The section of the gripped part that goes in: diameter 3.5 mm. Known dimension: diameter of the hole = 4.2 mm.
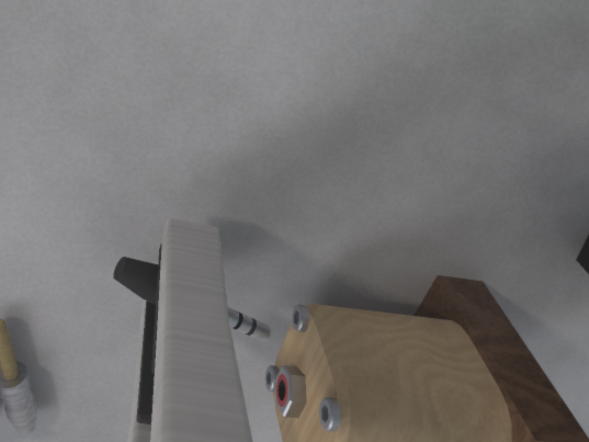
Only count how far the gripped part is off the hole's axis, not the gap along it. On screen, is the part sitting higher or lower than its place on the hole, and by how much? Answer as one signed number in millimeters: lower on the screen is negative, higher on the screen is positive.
+10.9 mm
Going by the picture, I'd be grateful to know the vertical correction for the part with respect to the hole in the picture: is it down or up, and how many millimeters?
Down, 10.9 mm
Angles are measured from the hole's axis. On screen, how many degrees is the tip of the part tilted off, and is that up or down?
13.9°, down
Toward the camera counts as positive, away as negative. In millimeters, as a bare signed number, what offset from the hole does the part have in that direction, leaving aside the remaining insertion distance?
4.9
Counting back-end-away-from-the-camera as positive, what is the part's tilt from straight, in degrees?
-15.6 degrees
